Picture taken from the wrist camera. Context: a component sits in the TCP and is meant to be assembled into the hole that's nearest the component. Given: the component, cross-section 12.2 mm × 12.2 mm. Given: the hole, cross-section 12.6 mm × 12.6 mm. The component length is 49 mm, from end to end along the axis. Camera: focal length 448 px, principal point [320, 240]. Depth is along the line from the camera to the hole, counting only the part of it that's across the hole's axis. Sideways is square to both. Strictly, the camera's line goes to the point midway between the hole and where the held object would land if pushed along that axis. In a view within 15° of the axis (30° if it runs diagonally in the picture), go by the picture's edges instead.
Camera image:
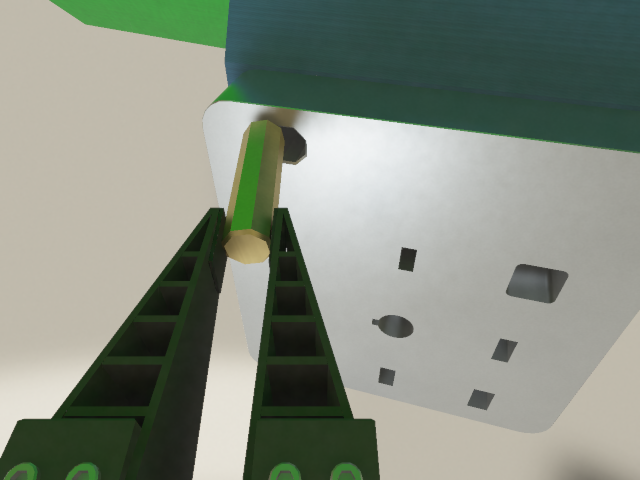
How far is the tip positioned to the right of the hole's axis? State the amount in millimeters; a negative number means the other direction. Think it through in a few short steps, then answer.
Tip at [264, 135], hole at [286, 145]
Gap along the axis ≈ 1.7 mm
Pushed straight in, it lands at [266, 133]
Its miss has a component of 23.5 px left
Scale that way ≈ 3.15 px/mm
Offset = 23.5 / 3.15 = 7.5 mm
Answer: -7.5
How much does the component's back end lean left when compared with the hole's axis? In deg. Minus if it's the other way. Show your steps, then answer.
Tip at [264, 135]
30 mm back along its center line: [255, 198]
If it were straight, that would be at [224, 189]
The difference has a component of 29.8 px right
At about 3.73 px/mm, that's 29.8 / 3.73 = 8.0 mm
Its back end leans asin(8.0 / 30) = 15° that way, so its tip points left
Answer: -15
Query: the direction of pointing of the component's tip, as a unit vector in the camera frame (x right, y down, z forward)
[0.00, -0.73, 0.69]
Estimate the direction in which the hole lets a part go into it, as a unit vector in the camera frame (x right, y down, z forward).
[0.28, -0.65, 0.70]
